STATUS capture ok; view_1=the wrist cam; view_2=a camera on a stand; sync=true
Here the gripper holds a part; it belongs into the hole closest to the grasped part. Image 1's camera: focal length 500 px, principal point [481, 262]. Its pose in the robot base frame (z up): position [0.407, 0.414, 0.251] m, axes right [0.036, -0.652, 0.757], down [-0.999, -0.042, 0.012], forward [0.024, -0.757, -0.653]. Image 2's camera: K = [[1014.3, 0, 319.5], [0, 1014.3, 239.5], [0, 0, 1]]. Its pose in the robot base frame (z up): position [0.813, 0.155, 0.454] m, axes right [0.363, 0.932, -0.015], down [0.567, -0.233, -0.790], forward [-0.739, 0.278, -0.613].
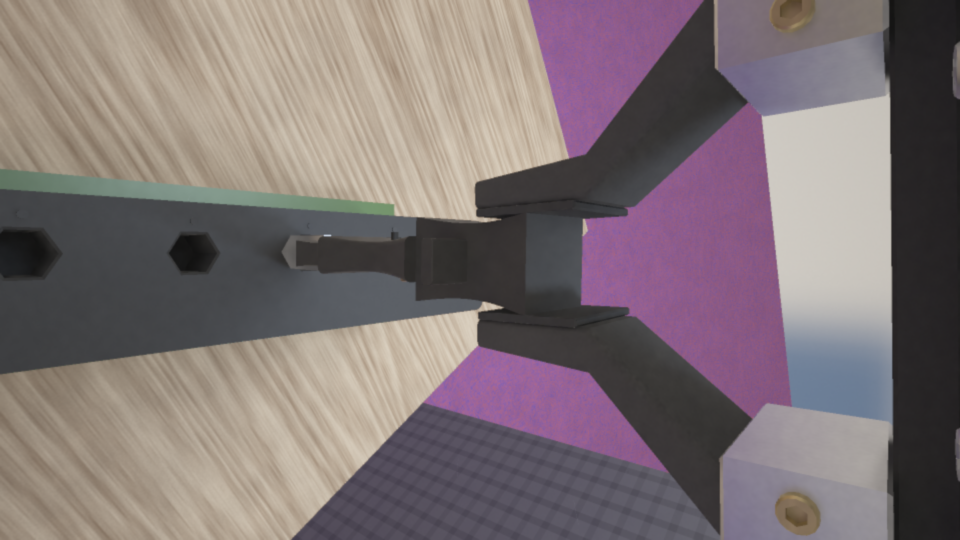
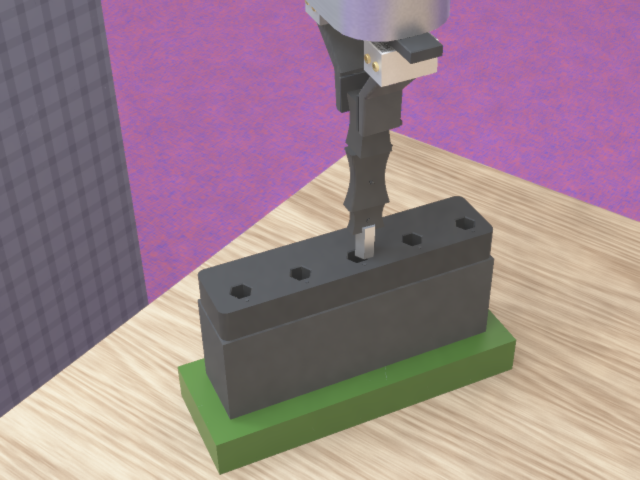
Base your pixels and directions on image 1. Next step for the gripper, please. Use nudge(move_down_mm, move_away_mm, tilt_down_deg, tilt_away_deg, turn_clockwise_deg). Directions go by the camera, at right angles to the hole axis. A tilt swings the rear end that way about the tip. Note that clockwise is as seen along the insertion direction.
nudge(0.3, 4.3, -1, 2, 0)
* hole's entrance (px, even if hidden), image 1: [310, 252]
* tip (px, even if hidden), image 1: [298, 251]
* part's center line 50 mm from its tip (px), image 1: [397, 256]
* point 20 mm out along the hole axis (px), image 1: [346, 252]
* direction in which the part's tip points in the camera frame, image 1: [-0.74, -0.04, 0.68]
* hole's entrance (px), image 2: [357, 255]
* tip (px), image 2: [364, 253]
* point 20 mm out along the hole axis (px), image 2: [357, 226]
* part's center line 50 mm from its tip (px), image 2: [367, 176]
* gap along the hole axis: 0.4 mm
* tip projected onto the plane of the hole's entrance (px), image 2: [364, 253]
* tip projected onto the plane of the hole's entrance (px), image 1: [298, 251]
